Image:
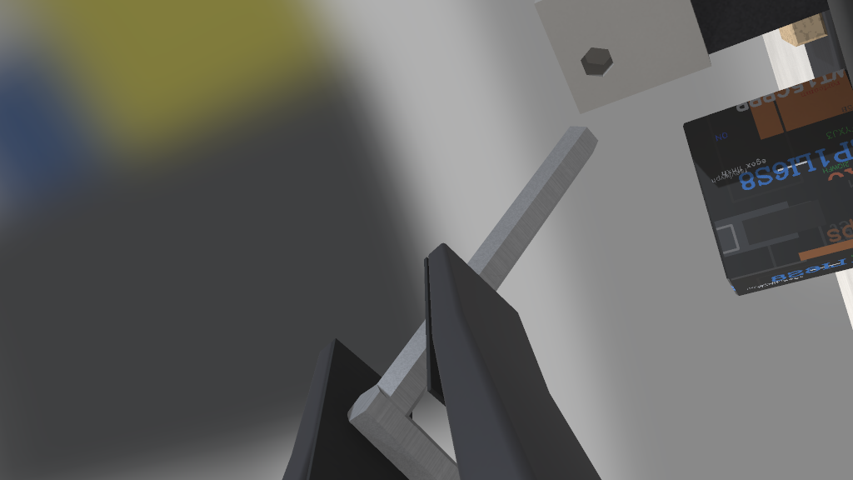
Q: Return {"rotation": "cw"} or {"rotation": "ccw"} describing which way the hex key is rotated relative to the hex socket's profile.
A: {"rotation": "ccw"}

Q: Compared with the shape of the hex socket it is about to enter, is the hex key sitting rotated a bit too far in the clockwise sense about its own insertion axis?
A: No

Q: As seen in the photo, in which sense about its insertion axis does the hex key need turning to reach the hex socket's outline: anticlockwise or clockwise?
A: clockwise

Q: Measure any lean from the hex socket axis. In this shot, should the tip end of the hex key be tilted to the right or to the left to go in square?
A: It should be tilted to the left.

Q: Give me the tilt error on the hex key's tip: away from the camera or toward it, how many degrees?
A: Toward the camera, 16°

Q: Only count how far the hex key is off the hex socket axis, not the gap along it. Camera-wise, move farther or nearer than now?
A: Nearer

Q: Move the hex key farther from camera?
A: No

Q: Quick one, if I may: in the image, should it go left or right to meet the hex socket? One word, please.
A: right
